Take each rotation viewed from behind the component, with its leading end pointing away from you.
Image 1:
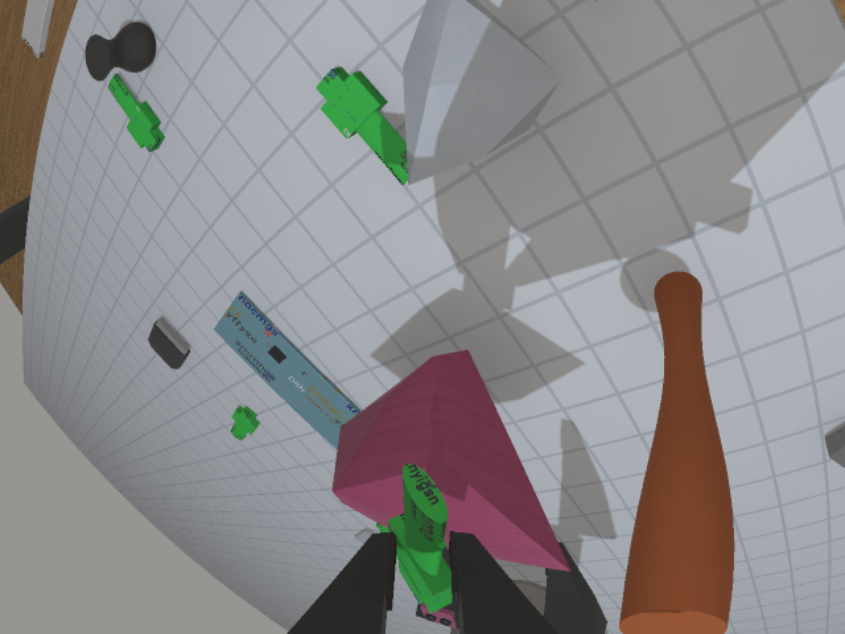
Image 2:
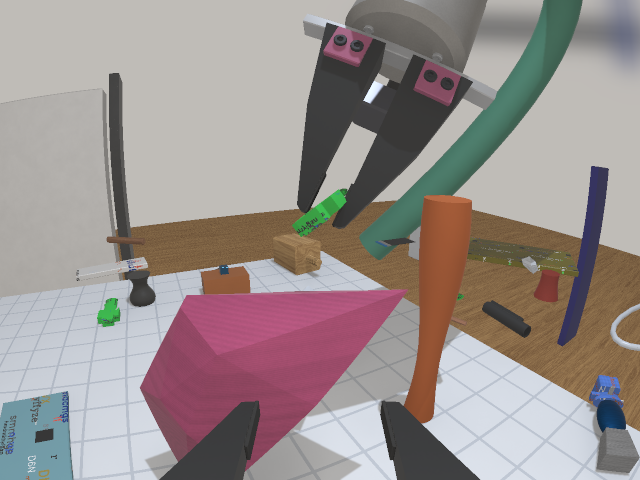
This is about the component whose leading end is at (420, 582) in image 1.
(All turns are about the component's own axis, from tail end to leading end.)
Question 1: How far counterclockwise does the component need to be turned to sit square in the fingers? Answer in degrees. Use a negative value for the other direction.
-29
